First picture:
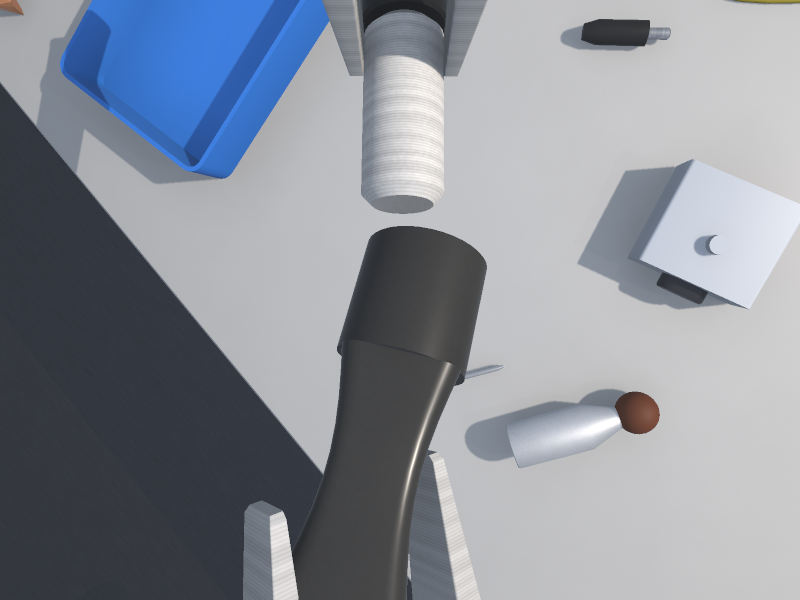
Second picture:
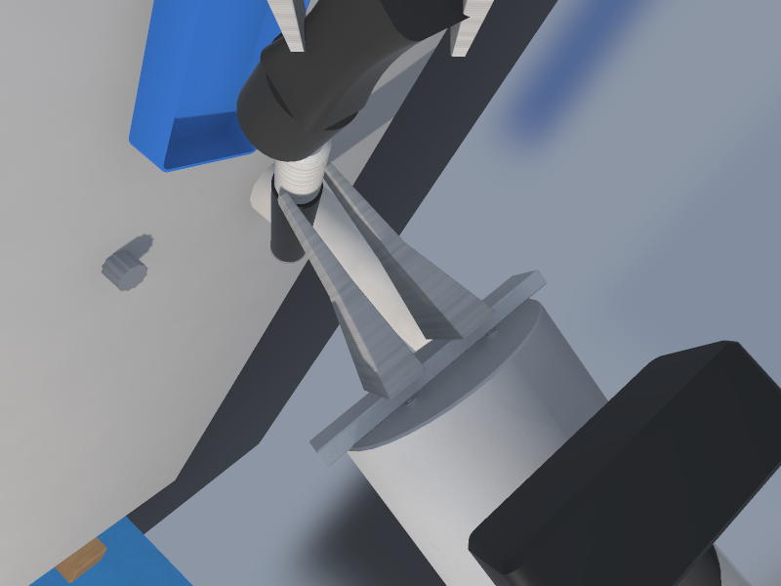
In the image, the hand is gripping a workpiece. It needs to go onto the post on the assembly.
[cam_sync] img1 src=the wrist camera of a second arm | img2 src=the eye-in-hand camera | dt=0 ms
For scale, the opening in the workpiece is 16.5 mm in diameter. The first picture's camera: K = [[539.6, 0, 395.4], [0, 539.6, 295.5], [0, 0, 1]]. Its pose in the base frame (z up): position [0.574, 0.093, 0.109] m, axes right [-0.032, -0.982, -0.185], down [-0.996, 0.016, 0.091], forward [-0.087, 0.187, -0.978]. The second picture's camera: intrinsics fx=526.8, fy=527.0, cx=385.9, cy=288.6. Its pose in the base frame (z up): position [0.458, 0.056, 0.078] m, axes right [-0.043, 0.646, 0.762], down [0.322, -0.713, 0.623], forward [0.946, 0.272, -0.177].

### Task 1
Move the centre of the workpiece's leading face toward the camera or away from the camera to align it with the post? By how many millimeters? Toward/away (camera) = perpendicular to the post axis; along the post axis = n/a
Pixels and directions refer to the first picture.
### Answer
4 mm toward
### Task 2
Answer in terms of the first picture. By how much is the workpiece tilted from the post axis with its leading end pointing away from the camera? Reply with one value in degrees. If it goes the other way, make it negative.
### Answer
+14.0
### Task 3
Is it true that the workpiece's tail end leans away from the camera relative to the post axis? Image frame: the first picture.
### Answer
no
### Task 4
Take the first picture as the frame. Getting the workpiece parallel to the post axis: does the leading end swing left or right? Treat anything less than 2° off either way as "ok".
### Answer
left
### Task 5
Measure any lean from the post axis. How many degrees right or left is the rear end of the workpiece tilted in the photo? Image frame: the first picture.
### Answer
12.8° left.
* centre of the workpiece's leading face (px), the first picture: [426, 257]
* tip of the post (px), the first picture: [402, 204]
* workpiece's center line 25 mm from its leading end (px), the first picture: [395, 382]
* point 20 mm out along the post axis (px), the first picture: [401, 311]
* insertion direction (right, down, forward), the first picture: [0.01, -0.99, 0.14]
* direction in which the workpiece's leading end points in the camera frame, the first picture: [0.24, -0.90, 0.36]
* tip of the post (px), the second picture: [304, 136]
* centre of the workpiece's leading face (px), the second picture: [281, 117]
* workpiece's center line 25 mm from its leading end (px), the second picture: [322, 72]
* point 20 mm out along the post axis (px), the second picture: [309, 98]
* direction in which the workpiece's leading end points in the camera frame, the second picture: [-0.52, 0.11, 0.85]
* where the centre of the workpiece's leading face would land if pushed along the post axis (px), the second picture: [281, 133]
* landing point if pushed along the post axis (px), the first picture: [427, 211]
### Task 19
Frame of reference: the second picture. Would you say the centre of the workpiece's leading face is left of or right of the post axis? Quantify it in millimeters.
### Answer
6 mm left
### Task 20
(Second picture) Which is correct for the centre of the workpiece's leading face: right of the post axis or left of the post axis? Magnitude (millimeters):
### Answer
6 mm left
